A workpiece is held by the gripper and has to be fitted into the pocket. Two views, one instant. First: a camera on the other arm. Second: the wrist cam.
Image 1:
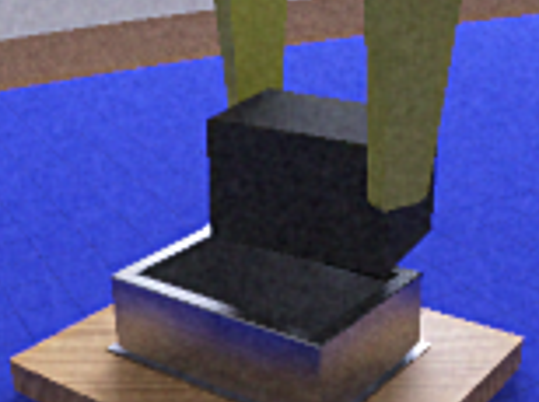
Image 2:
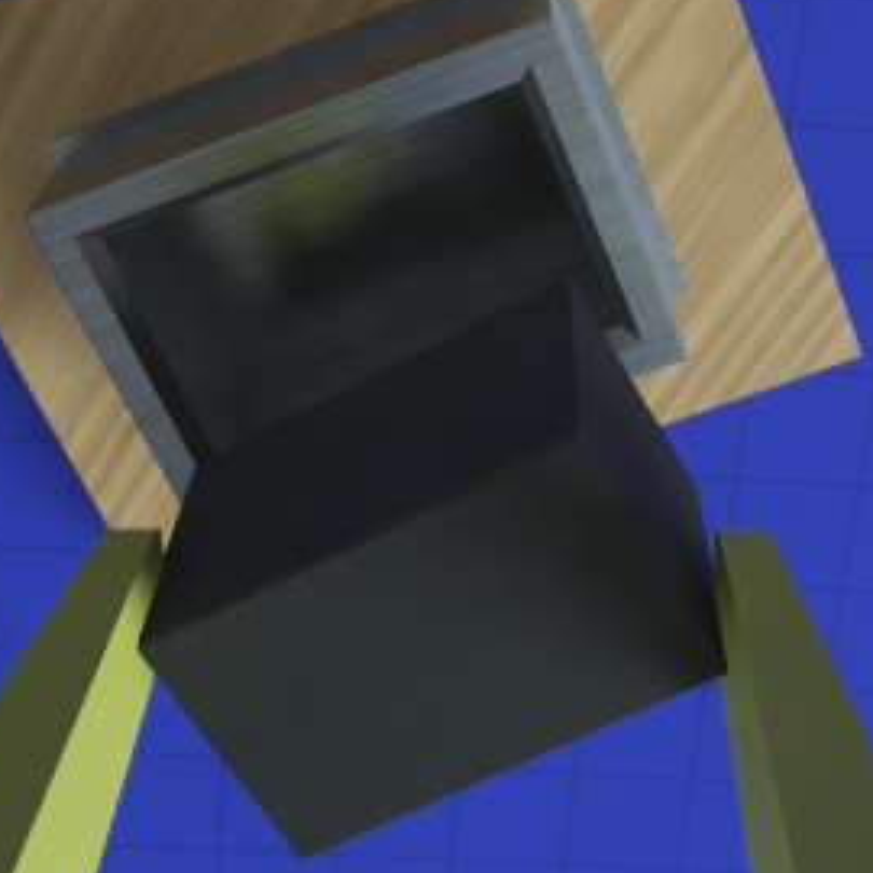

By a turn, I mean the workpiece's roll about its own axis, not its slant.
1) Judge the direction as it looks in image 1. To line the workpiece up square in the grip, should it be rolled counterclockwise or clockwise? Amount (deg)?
clockwise, 29°
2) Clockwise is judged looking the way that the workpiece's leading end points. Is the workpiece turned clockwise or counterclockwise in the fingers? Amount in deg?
counterclockwise, 29°
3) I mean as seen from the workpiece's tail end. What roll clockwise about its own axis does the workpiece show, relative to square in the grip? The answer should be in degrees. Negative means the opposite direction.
-29
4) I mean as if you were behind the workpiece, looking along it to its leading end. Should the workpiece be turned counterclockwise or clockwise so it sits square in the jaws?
clockwise
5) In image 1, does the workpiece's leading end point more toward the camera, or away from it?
away
